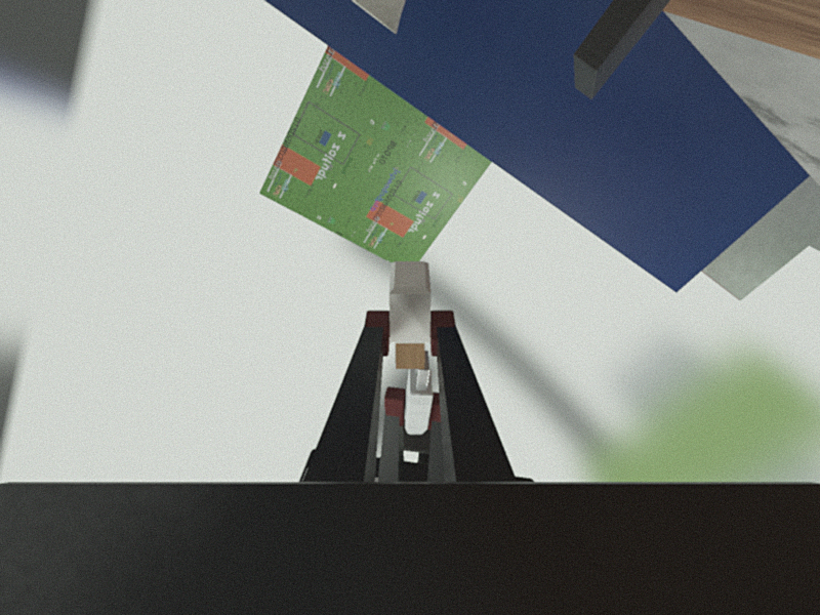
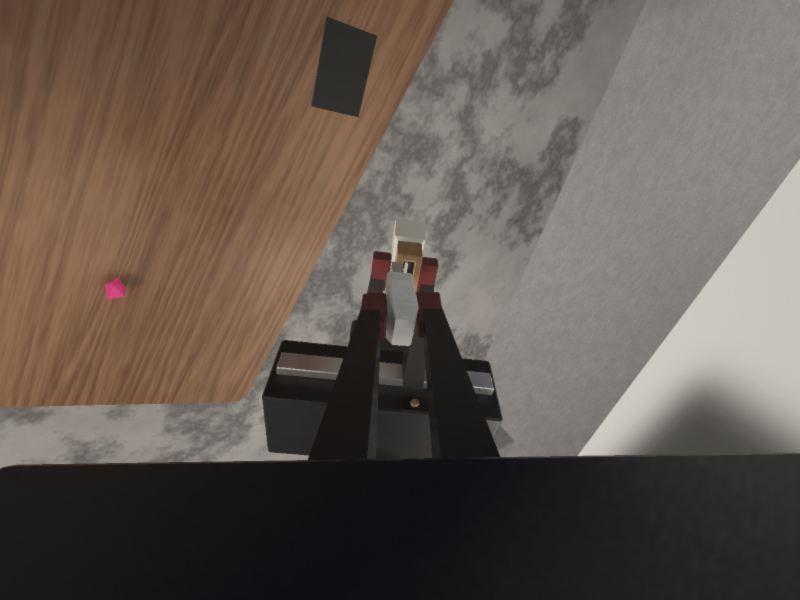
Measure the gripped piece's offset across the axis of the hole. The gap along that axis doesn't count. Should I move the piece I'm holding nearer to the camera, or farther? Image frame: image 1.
I should move it nearer.
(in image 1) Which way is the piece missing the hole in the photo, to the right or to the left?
It's missing it to the right.
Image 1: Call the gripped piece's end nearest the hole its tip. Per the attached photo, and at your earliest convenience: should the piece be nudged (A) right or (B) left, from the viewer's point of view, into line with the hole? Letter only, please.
B
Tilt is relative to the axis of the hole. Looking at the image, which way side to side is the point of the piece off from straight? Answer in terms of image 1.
Right
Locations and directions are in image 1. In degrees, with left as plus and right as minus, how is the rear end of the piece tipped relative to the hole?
+5°
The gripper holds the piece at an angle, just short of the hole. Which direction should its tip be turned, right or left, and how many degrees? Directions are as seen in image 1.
Left, 5 degrees
